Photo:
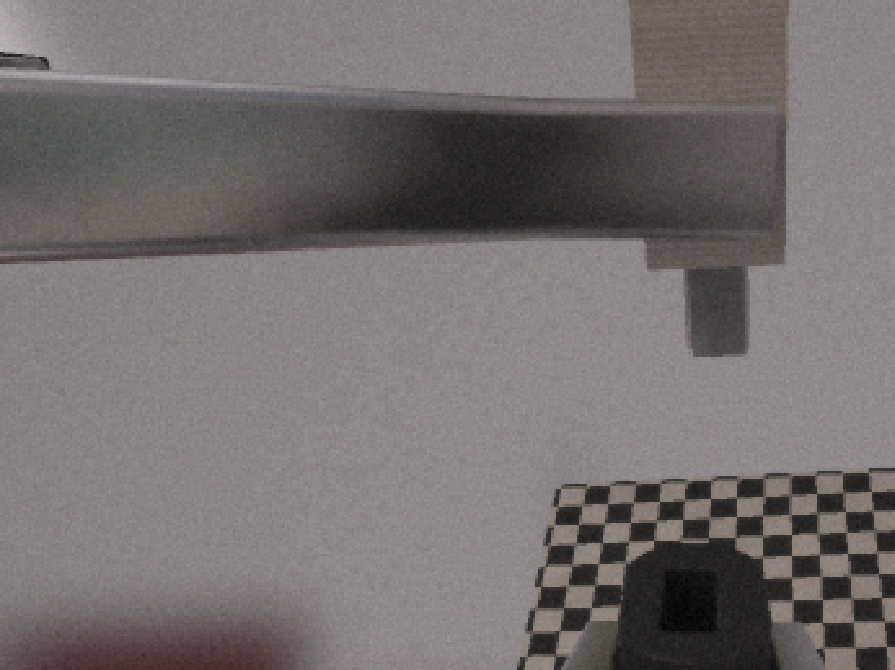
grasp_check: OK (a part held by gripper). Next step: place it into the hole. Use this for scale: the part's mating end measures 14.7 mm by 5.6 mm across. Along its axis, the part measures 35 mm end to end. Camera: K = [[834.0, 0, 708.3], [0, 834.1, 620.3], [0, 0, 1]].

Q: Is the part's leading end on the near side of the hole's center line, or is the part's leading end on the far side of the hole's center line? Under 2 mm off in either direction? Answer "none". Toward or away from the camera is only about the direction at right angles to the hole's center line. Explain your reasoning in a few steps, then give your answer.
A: Tip at [717, 340], hole at [689, 596]
Gap along the axis ≈ 28.3 mm
Pushed straight in, it lands at [713, 596]
Its miss has a component of 1.0 px to the far side
Scale that way ≈ 4.14 px/mm
Offset = 1.0 / 4.14 = 0.2 mm
Answer: none
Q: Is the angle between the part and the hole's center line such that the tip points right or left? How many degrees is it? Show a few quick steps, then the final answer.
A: Tip at [717, 340]
20 mm back along its center line: [710, 98]
If it were straight, that would be at [721, 98]
The difference has a component of 10.7 px left
At about 11.69 px/mm, that's 10.7 / 11.69 = 0.9 mm
Its back end leans asin(0.9 / 20) = 3° that way, so its tip points right
Answer: right, 3 degrees
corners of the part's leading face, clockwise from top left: [691, 327], [741, 325], [747, 355], [689, 357]
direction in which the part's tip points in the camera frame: [0.03, 0.87, 0.50]
